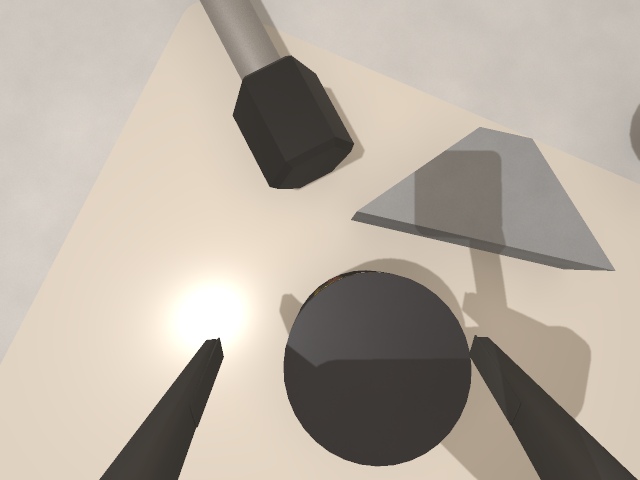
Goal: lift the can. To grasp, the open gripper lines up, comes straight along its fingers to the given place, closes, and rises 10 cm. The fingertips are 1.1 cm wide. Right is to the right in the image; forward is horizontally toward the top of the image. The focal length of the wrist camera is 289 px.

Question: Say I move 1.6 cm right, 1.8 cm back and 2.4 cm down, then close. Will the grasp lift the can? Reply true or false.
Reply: true

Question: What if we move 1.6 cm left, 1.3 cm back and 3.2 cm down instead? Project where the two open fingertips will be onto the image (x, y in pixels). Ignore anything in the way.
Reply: (210, 354) and (406, 352)

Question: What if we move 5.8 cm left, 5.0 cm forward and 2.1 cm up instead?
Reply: (31, 211) and (323, 208)

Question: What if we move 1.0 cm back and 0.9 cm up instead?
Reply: (213, 382) and (485, 379)

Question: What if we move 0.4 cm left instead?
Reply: (211, 347) and (461, 345)

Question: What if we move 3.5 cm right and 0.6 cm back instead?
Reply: (310, 362) and (561, 360)
